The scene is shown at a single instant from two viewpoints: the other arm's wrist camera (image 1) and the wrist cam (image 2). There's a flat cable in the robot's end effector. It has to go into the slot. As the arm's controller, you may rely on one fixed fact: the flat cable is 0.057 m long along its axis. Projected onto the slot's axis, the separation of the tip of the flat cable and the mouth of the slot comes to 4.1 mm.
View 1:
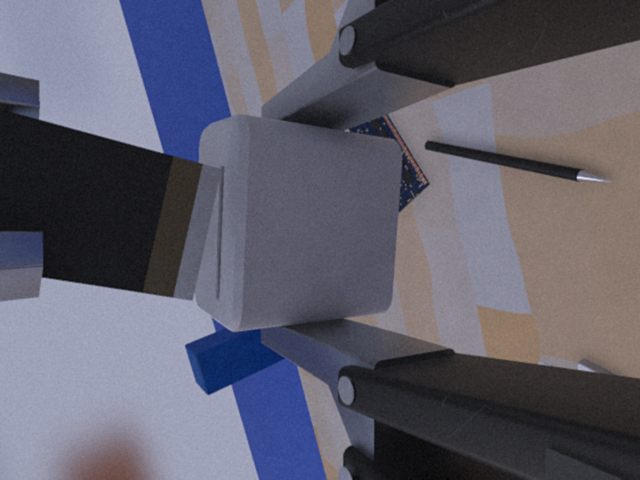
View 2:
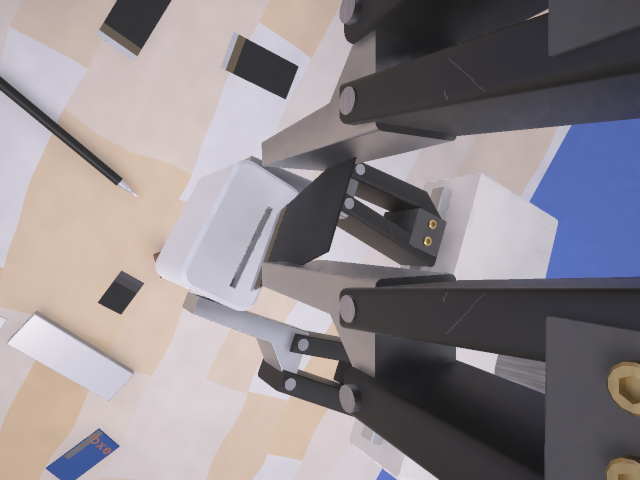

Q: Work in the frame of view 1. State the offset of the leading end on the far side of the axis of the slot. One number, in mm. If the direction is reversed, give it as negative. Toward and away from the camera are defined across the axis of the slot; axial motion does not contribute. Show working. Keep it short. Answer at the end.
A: View 1: leading end at [207, 234], slot at [219, 233]
View 2: leading end at [265, 251], slot at [252, 246]
Let g be the gap along the axis, d the offset away from view 1's camera, and s the offset downward in view 1
s ≈ 0.3 mm
In view 1 it looks 2.6 mm out along the axis: 0.93 g + 0.36 d = 2.6
In view 2 it looks 4.3 mm out along the axis: 0.37 g - 0.88 d - 0.29 s = 4.3
Solving: g = 4.1 mm, d = -3.3 mm
Answer: -3.3

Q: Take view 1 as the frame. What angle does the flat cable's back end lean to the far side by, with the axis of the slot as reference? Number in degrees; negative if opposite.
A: 11

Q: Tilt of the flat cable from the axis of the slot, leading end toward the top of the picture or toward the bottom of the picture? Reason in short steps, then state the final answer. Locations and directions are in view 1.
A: Leading end at [207, 234]
30 mm back along its center line: [46, 200]
If it were straight, that would be at [40, 233]
The difference has a component of 34.2 px toward the top of the picture
At about 5.56 px/mm, that's 34.2 / 5.56 = 6.2 mm
Its back end leans asin(6.2 / 30) = 12° that way, so its leading end points toward the bottom of the picture
Answer: down

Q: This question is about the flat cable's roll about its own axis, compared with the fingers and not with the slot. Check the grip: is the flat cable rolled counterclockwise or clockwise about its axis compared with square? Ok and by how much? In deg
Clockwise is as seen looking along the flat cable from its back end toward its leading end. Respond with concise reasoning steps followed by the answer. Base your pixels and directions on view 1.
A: Across its leading end, its midline runs from [192, 298] to [221, 171]
Square in the fingers, that would run from [197, 297] to [215, 179]
So it's rolled about 24° clockwise
Answer: clockwise, 24°
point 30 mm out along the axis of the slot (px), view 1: [65, 231]
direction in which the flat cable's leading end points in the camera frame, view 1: [0.90, 0.21, 0.38]
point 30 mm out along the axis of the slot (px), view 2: [293, 248]
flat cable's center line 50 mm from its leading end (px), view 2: [331, 201]
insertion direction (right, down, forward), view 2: [-0.49, -0.01, 0.87]
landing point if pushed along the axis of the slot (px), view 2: [260, 250]
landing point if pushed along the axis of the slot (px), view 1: [225, 234]

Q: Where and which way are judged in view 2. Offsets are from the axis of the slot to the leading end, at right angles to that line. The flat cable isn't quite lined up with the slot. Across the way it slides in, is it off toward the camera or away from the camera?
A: away

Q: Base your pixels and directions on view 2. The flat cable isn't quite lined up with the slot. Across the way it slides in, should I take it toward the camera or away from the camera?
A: toward
